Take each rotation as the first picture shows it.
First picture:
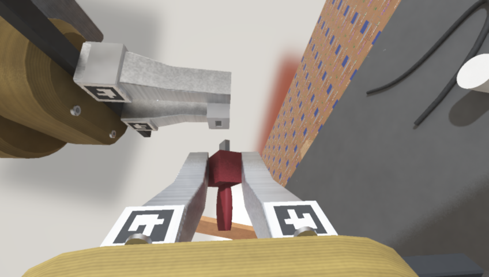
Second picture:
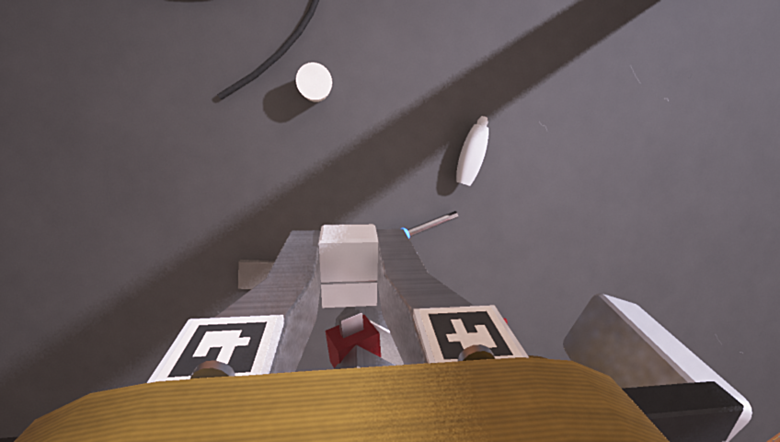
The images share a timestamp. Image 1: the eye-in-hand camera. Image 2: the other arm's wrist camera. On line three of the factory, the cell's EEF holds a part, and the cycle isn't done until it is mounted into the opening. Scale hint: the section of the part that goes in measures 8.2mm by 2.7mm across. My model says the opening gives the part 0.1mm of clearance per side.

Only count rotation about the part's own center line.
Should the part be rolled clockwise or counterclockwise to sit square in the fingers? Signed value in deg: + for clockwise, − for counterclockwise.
-24.1
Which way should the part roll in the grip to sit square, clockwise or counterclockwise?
counterclockwise
